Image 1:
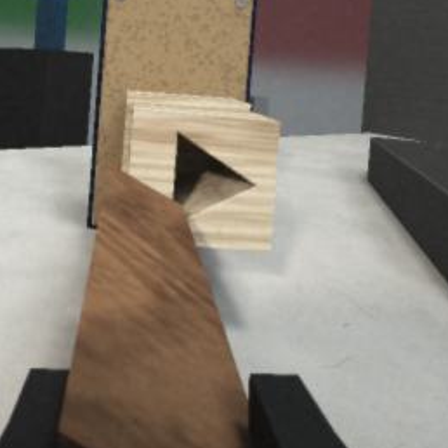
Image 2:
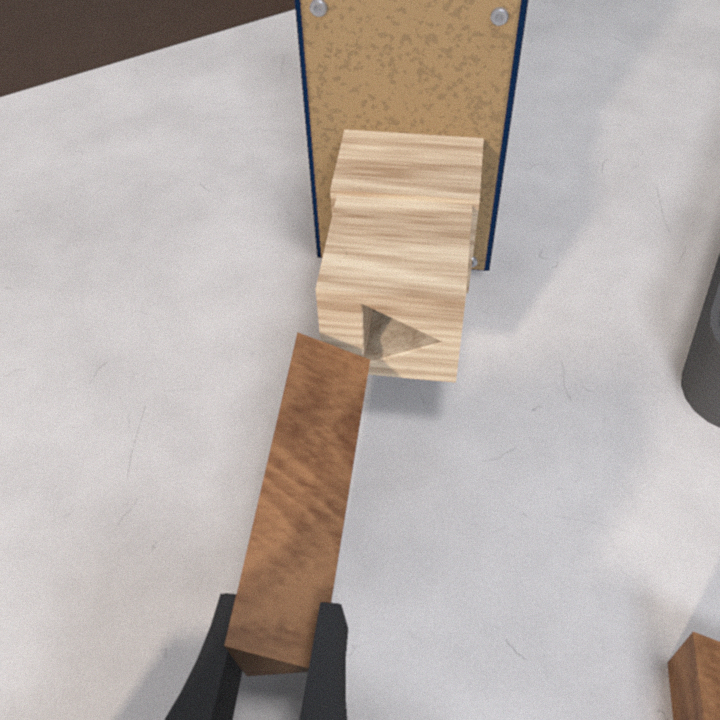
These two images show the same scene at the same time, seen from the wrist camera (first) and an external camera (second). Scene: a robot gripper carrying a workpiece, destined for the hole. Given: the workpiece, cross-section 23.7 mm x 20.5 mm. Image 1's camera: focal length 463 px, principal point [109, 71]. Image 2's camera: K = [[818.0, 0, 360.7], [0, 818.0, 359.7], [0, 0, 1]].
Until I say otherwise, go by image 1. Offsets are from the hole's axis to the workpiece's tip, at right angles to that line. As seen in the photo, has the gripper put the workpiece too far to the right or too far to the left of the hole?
It has put it too far to the left.

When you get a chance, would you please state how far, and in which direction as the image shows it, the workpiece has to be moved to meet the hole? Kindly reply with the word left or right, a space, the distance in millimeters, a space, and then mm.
right 20 mm

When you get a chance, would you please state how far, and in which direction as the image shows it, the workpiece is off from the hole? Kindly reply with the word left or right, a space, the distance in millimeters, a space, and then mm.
left 20 mm

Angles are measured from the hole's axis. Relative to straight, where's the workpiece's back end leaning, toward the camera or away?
It's leaning away from the camera.

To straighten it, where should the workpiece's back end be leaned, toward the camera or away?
It should be leaned toward the camera.

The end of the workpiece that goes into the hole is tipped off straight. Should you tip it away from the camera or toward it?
away

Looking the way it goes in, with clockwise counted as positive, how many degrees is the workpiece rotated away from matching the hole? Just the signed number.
-4.3

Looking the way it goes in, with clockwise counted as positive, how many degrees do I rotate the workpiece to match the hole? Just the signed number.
+4.3

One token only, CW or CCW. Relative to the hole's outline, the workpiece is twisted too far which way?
CCW
